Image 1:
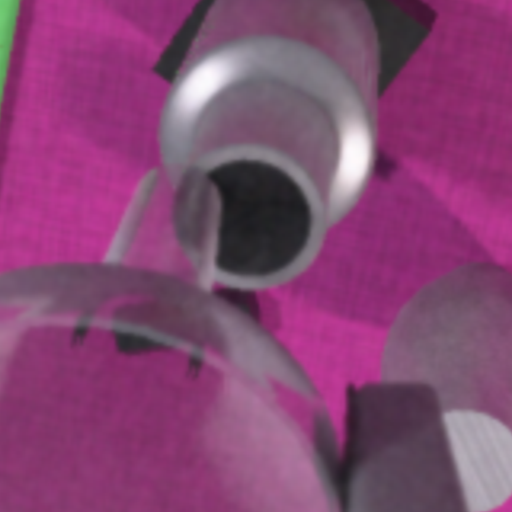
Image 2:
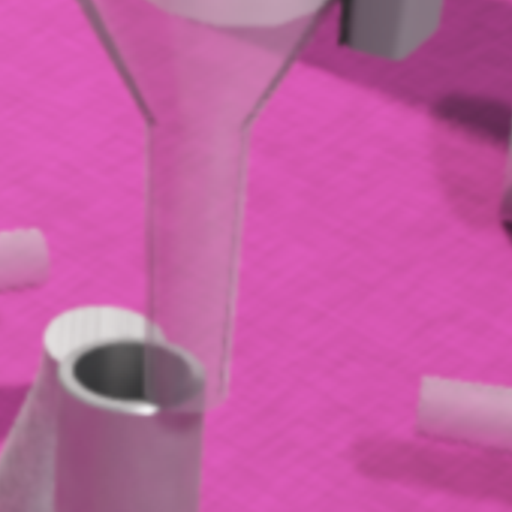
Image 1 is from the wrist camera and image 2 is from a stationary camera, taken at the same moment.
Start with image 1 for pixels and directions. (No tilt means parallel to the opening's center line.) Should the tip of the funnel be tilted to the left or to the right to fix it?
The tip should be tilted to the right.

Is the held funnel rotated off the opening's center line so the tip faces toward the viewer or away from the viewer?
toward

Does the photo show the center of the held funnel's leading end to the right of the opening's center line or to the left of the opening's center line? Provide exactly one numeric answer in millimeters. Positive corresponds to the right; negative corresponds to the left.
-9

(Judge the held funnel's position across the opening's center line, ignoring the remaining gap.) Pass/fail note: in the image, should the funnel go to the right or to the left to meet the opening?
To the right

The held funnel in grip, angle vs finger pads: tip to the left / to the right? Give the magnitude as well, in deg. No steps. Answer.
1.5° left
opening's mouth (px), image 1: (248, 219)
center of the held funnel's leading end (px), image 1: (177, 203)
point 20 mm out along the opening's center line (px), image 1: (234, 279)
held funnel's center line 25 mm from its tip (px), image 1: (154, 286)
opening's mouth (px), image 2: (132, 371)
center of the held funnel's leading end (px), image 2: (185, 393)
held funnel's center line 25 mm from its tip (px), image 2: (193, 225)
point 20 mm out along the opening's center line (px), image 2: (138, 241)
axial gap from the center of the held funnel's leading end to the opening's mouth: 0 mm
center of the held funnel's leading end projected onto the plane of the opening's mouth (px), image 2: (185, 396)
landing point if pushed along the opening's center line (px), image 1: (177, 202)

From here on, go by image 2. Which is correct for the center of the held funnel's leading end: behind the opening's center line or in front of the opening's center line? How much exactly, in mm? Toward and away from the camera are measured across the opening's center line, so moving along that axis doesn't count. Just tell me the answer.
6 mm in front
